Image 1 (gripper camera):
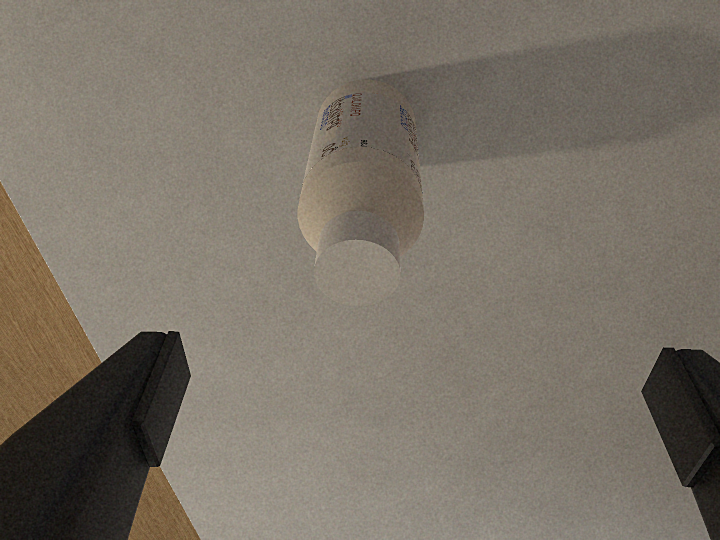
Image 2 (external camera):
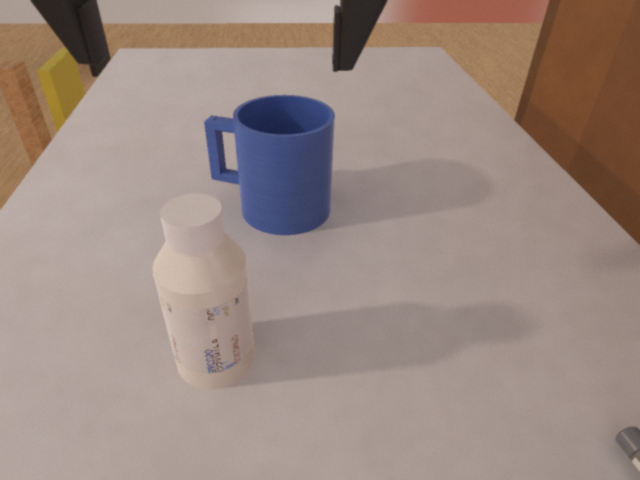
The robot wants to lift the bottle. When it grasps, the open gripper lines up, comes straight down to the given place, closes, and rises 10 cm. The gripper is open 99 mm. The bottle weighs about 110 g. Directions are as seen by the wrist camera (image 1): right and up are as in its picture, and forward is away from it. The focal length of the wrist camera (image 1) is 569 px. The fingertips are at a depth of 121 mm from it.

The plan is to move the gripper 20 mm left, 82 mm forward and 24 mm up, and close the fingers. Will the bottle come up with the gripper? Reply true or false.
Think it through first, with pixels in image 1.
Open fingertips: (200, 252) and (476, 261)
Their height above the table: 89 mm
Way in: clear.
The fingers overlap it by 19 mm from their tips.
Width at the pads: 30 mm
Once gripped, the pads press on it about 20° from head-on.
Weight: about 110 g
Center of mass: (363, 178), 8 mm horizontally from the middle of where it's gripped
The pads can hold that.
Answer: true

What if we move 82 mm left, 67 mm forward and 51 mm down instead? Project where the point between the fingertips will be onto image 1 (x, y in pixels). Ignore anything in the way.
(149, 481)

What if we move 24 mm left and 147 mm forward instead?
(335, 311)

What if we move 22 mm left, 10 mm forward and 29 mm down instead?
(315, 480)

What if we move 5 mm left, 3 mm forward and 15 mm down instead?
(392, 427)
